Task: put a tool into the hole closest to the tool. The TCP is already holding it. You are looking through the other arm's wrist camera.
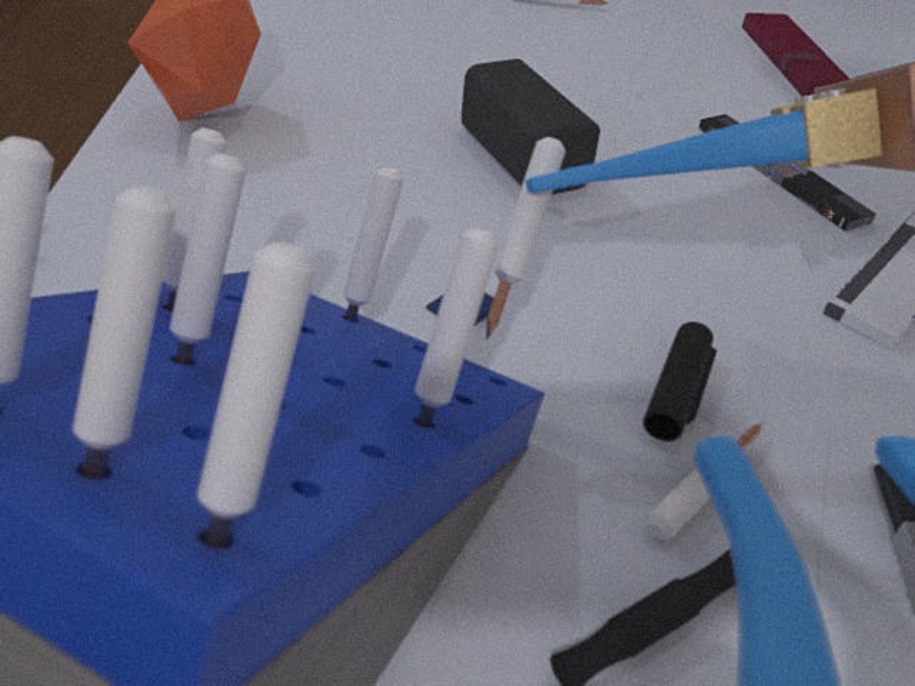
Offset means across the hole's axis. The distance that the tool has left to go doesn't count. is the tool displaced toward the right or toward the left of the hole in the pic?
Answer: toward the left
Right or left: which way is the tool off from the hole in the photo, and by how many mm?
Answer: Left, 6.8 mm
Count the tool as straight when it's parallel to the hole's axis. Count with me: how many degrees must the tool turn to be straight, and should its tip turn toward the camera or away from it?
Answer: 14 degrees, away from the camera.
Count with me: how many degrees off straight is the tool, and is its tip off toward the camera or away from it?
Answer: 14 degrees, toward the camera.
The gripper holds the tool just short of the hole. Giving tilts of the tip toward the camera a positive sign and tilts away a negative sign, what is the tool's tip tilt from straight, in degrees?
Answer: +14°
